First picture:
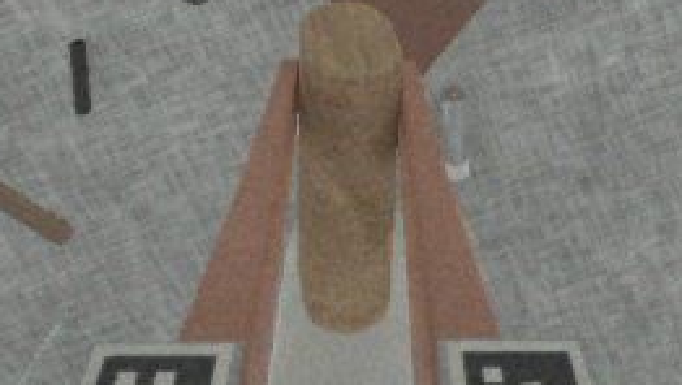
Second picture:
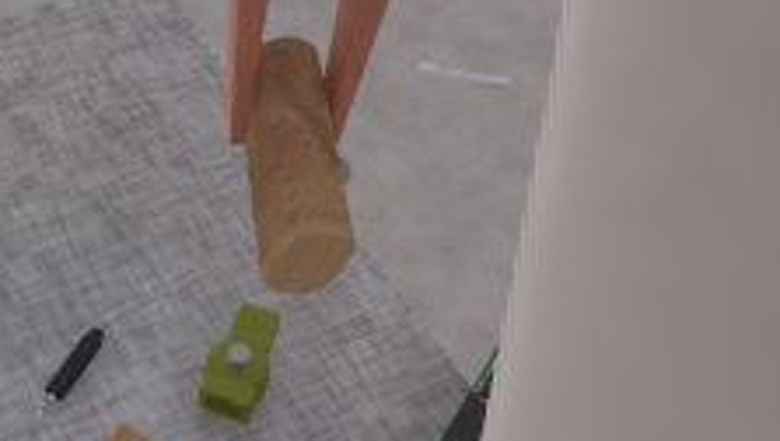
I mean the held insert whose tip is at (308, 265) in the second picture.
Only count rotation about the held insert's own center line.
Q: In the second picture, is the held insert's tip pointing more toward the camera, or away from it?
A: Toward
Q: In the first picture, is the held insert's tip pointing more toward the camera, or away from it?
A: Away
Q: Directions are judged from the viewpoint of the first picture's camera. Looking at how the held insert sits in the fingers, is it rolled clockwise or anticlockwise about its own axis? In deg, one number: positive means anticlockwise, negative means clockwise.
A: +11
